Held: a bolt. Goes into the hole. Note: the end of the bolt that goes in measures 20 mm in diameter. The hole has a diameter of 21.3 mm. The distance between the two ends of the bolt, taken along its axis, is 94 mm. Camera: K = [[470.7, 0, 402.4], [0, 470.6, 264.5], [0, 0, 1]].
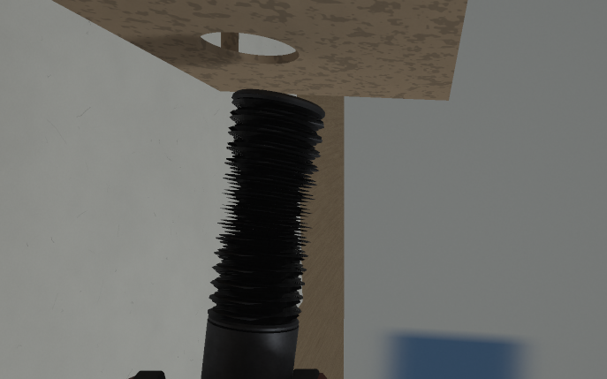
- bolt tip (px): (280, 102)
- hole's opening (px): (249, 49)
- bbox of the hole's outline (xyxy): [197, 32, 298, 63]
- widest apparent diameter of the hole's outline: 102 px
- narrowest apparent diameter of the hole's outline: 28 px

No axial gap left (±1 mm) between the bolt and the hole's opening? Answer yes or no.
no
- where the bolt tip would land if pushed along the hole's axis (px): (281, 43)
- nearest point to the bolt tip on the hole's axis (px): (249, 105)

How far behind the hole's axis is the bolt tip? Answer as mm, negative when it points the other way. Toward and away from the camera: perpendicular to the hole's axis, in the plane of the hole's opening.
-8

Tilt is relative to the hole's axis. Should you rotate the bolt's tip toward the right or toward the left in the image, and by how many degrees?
Toward the left, 6°

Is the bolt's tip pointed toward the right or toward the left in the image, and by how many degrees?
Toward the right, 6°

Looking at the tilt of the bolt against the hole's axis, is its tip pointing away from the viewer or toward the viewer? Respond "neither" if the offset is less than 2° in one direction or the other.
neither

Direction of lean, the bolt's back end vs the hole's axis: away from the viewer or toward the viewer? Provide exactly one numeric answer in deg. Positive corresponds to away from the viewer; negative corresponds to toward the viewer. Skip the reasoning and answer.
-1

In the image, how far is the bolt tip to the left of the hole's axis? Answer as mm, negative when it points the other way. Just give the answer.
-6

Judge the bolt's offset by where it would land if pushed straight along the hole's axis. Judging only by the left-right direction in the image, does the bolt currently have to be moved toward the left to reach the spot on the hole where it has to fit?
Yes
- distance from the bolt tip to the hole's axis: 10 mm
